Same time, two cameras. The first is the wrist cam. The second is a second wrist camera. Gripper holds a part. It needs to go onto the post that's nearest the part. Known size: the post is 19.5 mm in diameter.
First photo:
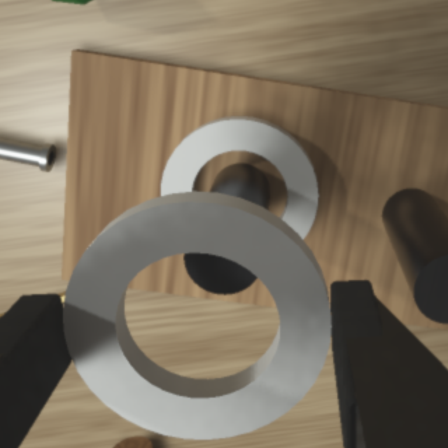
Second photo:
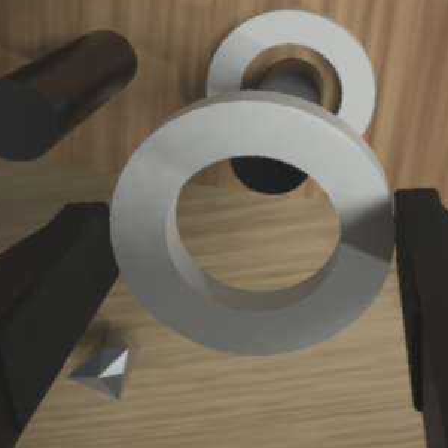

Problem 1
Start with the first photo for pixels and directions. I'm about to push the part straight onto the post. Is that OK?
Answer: Yes. It's lined up and straight, so push it straight on.
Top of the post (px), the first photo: [223, 259]
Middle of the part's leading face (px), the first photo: [203, 311]
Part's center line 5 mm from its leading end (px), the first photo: [199, 324]
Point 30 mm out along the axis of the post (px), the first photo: [207, 319]
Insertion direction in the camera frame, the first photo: [-0.03, -0.30, 0.95]
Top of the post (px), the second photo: [271, 156]
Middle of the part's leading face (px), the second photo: [258, 219]
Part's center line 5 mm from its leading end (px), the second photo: [255, 232]
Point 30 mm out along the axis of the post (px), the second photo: [252, 217]
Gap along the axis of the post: 28.8 mm
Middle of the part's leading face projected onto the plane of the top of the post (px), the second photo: [276, 160]
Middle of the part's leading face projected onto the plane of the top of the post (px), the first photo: [219, 255]
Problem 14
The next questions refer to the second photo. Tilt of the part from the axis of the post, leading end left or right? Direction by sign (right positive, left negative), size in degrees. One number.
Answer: 0
